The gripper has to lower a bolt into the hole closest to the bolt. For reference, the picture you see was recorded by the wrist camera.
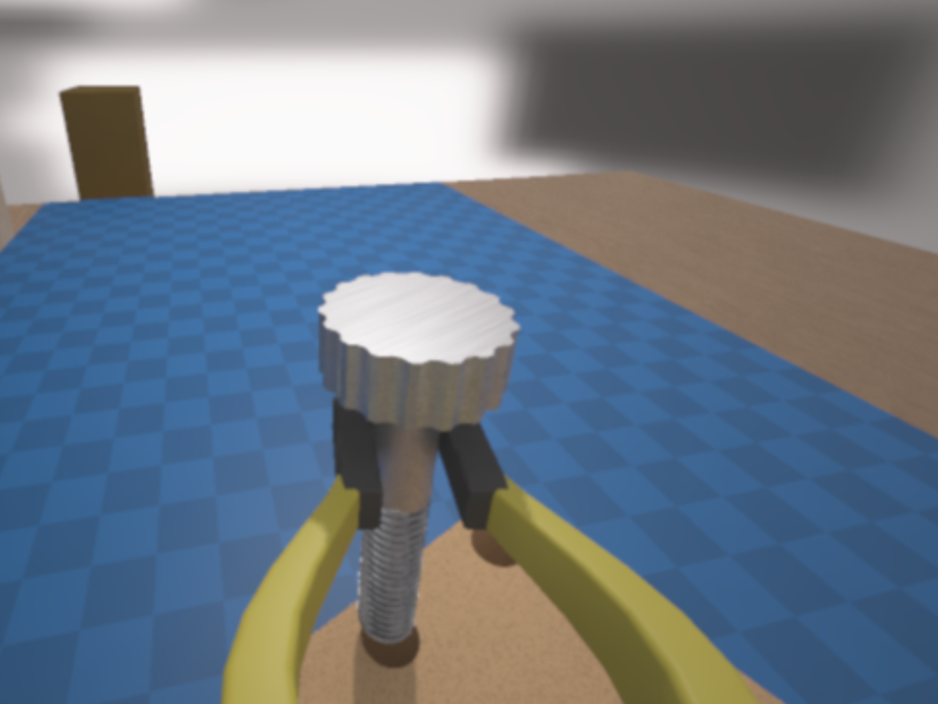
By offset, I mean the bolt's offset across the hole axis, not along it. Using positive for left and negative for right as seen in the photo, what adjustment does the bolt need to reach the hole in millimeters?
-2.3 mm
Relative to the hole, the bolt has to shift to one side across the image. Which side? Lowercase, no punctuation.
right
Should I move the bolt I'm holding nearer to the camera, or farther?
I should move it nearer.
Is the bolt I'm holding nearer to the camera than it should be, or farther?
It's farther than it should be.
